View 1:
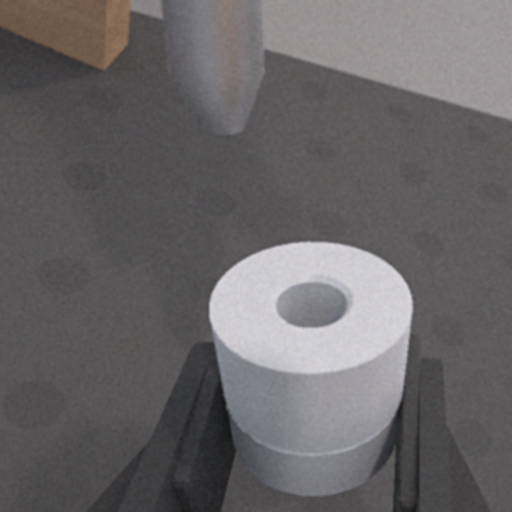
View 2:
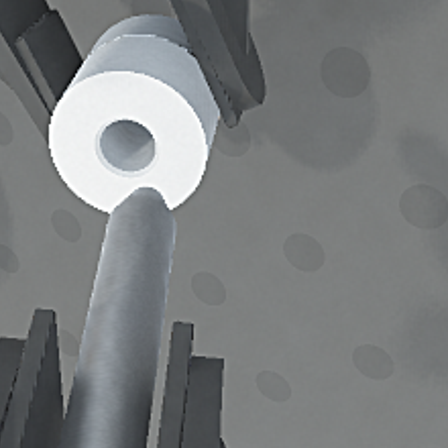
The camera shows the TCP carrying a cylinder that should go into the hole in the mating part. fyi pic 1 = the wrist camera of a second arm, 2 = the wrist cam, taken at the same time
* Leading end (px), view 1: [221, 128]
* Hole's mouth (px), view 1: [311, 299]
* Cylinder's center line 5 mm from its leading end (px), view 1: [217, 72]
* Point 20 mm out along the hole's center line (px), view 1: [306, 140]
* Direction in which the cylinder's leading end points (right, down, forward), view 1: [-0.04, 0.83, 0.55]
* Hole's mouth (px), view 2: [126, 148]
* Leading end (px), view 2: [147, 199]
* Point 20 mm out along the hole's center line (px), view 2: [96, 217]
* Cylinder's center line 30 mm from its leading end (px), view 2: [113, 384]
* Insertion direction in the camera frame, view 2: [0.19, -0.60, 0.78]
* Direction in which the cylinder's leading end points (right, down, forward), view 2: [0.12, -0.72, 0.69]
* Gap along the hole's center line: 20.9 mm
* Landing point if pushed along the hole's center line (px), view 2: [173, 127]
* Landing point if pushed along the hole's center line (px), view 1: [244, 297]

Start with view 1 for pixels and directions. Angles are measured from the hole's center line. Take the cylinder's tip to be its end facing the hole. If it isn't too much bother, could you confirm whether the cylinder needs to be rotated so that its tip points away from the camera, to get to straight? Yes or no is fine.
Yes

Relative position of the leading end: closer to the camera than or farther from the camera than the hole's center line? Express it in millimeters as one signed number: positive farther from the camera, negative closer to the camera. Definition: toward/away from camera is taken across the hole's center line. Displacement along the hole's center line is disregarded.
1.5

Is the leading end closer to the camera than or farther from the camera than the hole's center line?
Farther

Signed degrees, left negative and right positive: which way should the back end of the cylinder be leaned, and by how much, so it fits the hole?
-3°

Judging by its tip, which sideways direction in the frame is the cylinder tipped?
Left

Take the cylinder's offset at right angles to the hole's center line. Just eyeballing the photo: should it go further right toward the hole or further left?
It should go further right.

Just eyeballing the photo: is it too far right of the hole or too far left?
It's too far left.

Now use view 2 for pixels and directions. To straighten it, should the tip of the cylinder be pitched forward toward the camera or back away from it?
The tip should be pitched back away from the camera.
